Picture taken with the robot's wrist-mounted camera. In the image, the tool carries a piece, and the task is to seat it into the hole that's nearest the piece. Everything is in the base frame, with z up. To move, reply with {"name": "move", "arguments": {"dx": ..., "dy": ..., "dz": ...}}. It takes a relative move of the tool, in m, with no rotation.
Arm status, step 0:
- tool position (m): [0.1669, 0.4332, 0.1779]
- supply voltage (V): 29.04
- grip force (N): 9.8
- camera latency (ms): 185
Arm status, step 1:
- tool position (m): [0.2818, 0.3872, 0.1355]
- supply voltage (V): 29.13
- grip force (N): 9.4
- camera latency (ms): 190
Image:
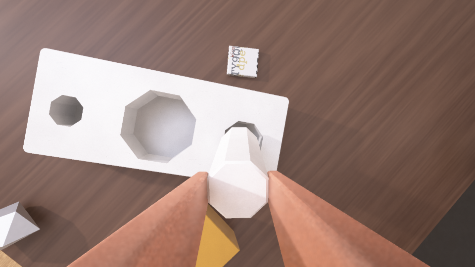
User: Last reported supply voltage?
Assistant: 29.13 V

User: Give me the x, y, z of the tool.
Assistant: [0.2818, 0.3872, 0.1355]
